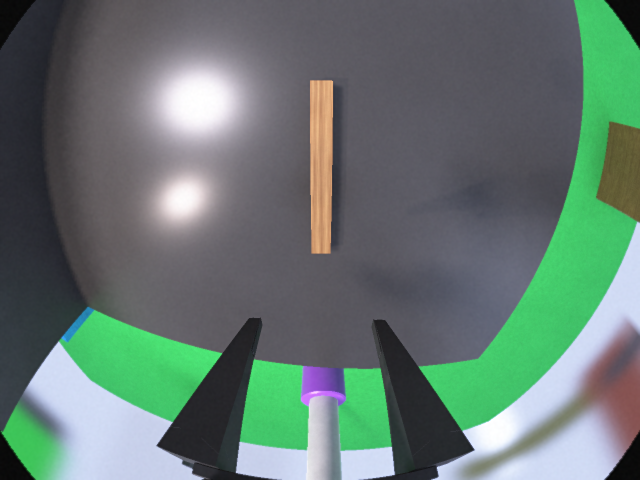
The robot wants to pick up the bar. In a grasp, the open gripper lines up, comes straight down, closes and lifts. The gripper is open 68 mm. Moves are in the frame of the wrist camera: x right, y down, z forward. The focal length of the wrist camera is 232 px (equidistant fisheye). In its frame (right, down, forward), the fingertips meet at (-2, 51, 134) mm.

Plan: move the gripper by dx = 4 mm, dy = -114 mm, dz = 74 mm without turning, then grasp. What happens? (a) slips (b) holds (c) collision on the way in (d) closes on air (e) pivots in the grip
b

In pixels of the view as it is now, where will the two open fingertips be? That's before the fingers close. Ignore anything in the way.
(285, 170) and (358, 172)

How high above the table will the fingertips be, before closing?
6 mm

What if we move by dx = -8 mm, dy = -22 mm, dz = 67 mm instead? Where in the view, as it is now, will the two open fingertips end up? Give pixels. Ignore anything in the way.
(270, 271) and (346, 273)

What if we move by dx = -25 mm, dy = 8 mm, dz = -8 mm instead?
(221, 334) and (332, 341)
